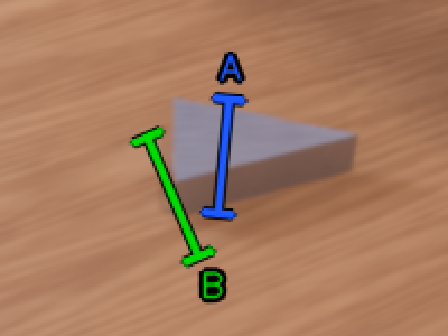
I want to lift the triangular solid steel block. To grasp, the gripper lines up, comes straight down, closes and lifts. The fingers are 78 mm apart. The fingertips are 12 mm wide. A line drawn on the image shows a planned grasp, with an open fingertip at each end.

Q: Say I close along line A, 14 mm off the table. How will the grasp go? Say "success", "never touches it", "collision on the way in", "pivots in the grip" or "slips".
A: success
